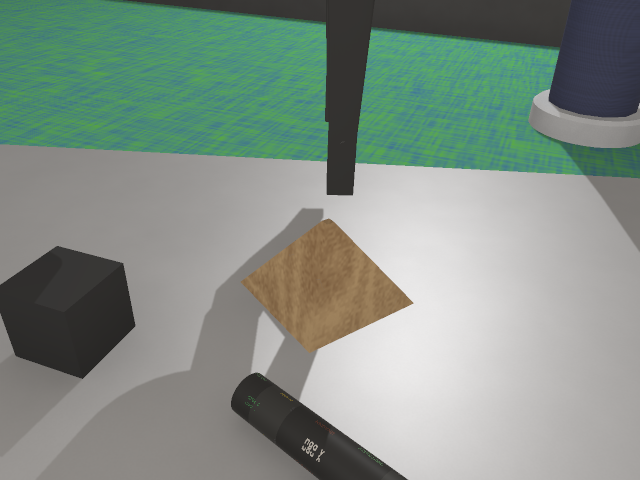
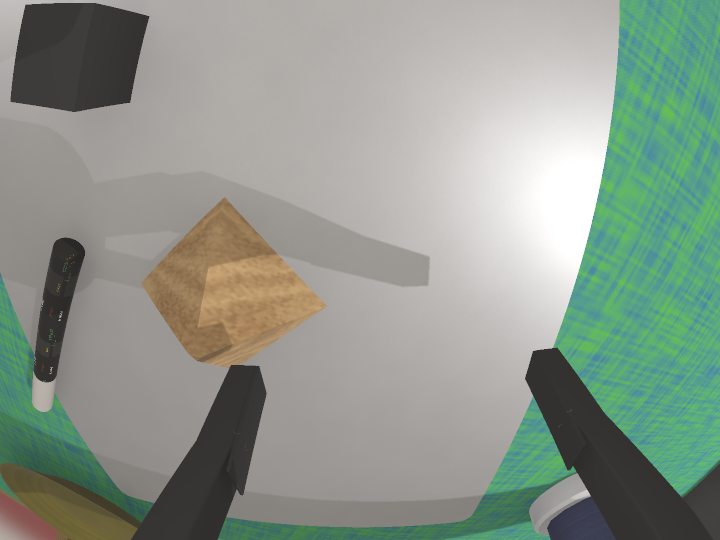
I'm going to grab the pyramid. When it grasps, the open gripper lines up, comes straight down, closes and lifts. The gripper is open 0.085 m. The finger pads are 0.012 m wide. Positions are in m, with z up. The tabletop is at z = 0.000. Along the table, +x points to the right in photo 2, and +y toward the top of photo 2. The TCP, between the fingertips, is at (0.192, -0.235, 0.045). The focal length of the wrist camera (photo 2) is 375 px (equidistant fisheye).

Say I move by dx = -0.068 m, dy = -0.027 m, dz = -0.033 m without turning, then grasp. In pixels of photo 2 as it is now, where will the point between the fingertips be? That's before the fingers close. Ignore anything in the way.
(230, 365)

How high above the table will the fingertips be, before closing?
0.011 m

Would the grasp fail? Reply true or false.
true

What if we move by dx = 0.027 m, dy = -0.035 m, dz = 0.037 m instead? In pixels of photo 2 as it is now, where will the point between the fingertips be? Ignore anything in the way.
(487, 526)

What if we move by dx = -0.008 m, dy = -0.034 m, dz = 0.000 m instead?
(372, 443)

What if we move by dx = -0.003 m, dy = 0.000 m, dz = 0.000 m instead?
(390, 376)
